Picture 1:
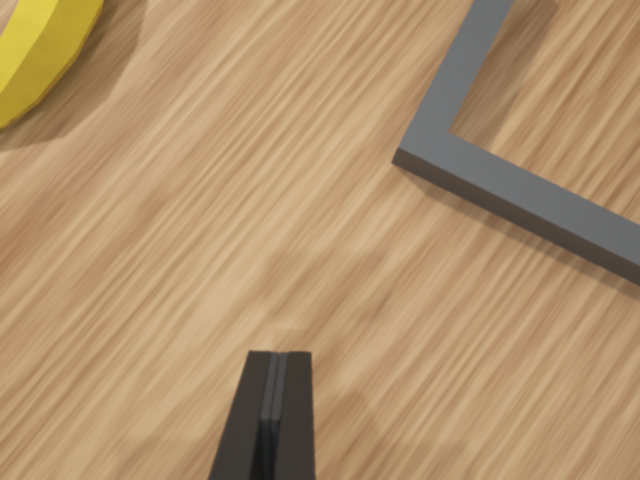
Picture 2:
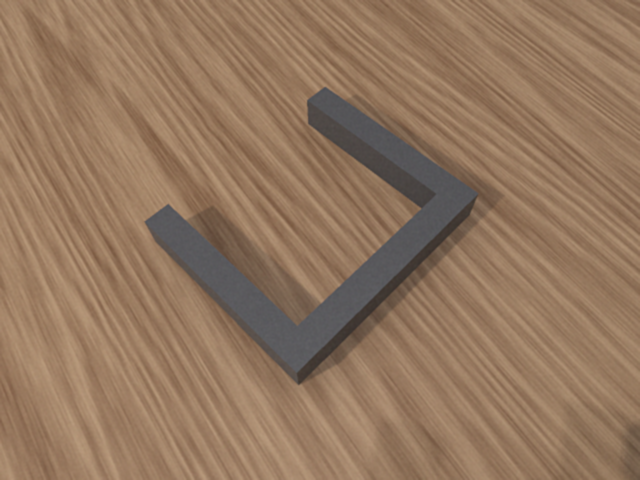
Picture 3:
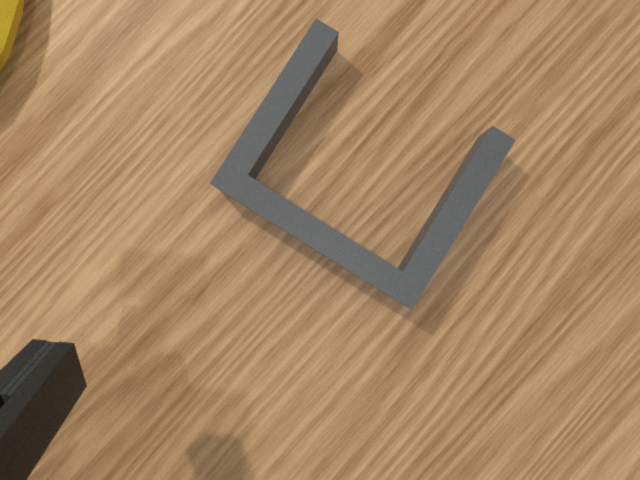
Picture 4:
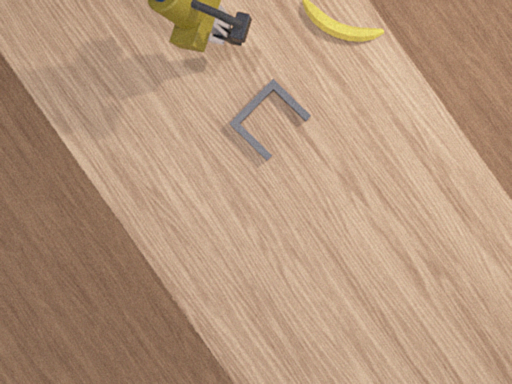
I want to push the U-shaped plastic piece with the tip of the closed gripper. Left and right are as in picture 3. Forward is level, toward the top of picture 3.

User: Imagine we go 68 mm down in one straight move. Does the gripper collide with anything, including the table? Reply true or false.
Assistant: true
